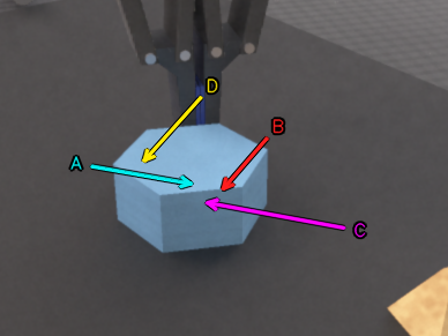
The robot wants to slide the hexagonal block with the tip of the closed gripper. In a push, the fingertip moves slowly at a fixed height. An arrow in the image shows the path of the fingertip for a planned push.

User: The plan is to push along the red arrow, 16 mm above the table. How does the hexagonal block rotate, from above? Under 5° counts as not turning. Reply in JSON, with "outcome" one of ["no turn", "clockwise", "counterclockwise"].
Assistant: {"outcome": "clockwise"}
